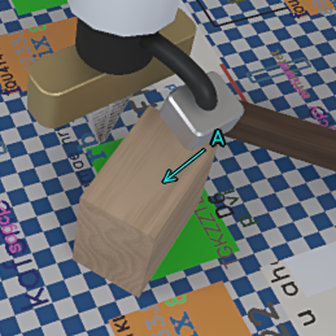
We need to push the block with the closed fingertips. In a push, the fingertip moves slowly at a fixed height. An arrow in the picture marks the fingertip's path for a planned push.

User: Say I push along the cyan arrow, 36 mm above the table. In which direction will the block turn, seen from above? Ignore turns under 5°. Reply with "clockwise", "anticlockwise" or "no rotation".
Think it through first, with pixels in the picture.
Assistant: The push goes from (203, 150) to (164, 181).
In the picture, it goes mostly left.
The center of mass is at (143, 201).
The push's line passes through the center of mass.
Pushing left, through the center of mass, slides it with almost no turn.
Answer: no rotation
